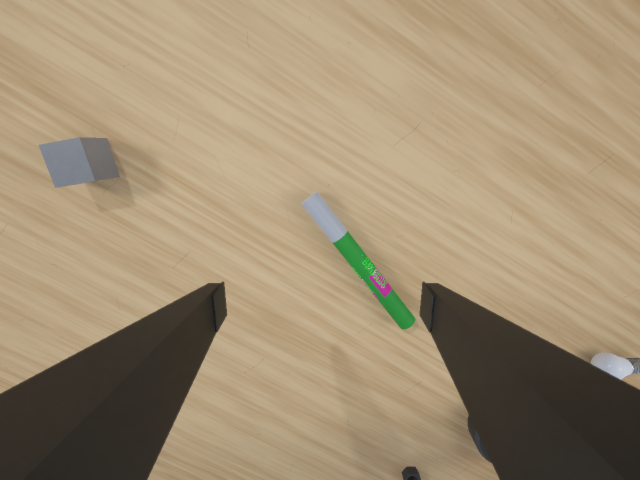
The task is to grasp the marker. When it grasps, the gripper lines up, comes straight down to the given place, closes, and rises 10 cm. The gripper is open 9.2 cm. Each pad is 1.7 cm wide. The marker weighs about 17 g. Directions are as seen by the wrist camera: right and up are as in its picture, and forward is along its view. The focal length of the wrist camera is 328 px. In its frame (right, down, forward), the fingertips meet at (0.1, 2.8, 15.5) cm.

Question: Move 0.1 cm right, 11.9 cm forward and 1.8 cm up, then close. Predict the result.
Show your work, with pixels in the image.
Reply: Open fingertips: (268, 251) and (378, 251)
Their height above the table: 0.6 cm
Way in: clear.
The fingers overlap it by 1.0 cm from their tips.
Width at the pads: 3.3 cm
Once gripped, the pads press on it head-on.
Weight: about 17 g
Center of mass: (360, 263), 1.3 cm horizontally from the middle of where it's gripped
The pads can hold that.
Answer: It's held firmly, and lifts cleanly.

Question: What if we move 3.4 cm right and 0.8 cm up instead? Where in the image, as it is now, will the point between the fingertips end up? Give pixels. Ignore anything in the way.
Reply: (394, 281)

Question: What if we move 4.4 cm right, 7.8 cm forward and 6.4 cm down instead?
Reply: (384, 368)

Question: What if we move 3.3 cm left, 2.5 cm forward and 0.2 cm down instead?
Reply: (262, 293)

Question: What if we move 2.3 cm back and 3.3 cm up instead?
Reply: (323, 225)
